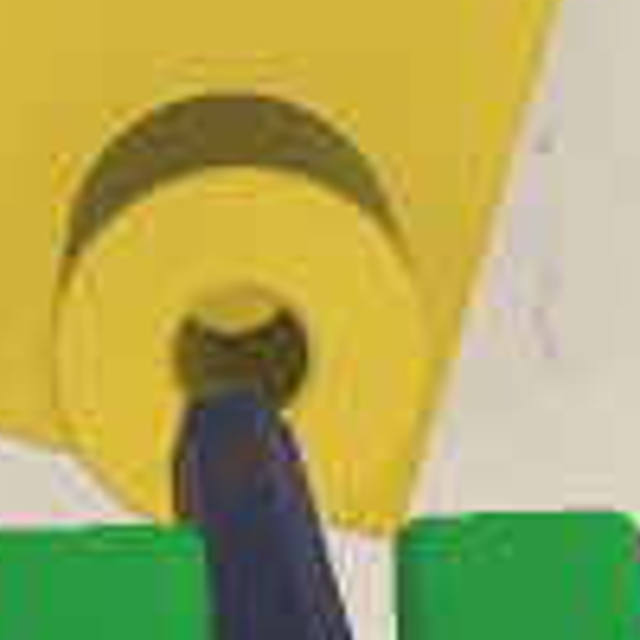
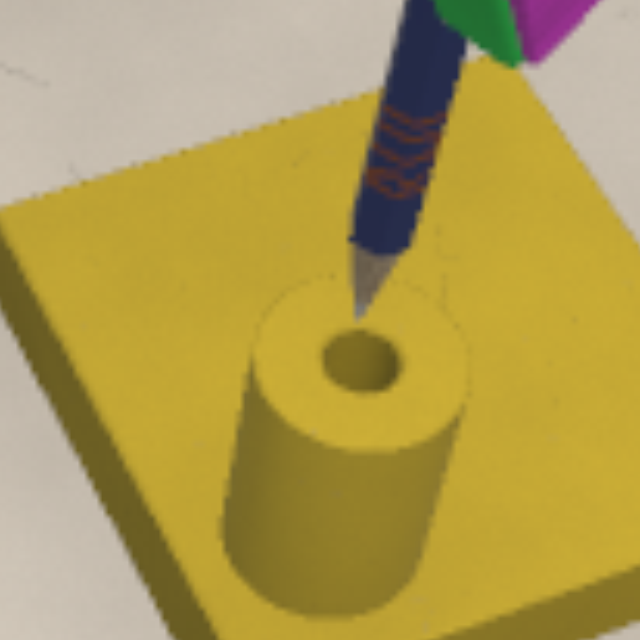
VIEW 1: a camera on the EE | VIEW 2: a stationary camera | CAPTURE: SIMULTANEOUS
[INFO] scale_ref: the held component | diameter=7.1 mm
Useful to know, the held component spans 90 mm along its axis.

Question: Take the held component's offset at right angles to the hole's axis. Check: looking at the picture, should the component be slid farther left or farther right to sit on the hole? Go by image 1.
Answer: Farther right

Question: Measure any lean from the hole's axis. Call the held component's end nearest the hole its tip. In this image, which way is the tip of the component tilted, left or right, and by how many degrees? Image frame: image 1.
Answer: Left, 2 degrees

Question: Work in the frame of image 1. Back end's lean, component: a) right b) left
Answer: a

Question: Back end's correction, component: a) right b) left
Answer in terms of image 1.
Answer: b
